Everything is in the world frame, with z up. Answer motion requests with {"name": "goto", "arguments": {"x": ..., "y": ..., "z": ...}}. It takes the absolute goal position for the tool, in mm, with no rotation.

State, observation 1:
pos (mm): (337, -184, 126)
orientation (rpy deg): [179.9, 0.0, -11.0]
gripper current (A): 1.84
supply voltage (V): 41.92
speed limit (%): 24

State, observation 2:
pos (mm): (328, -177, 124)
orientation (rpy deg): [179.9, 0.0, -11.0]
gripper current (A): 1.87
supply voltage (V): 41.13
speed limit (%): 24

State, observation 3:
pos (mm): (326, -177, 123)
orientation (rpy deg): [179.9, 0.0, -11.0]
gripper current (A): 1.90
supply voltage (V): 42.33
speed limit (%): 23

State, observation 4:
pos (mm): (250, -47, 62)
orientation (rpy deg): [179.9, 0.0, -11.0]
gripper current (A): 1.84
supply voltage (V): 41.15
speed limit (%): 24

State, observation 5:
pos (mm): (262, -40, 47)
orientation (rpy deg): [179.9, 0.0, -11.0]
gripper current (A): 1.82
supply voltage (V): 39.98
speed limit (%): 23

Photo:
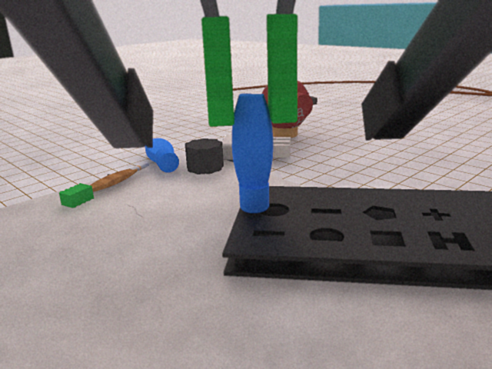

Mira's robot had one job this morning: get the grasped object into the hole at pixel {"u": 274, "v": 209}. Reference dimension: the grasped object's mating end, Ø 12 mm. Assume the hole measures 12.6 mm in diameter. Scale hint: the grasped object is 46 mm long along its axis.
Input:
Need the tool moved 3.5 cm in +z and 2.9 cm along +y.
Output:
{"name": "goto", "arguments": {"x": 262, "y": -11, "z": 82}}
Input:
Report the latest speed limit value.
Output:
23%
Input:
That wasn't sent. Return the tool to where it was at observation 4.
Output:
{"name": "goto", "arguments": {"x": 250, "y": -47, "z": 62}}
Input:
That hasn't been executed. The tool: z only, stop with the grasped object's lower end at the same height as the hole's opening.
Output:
{"name": "goto", "arguments": {"x": 262, "y": -40, "z": 46}}
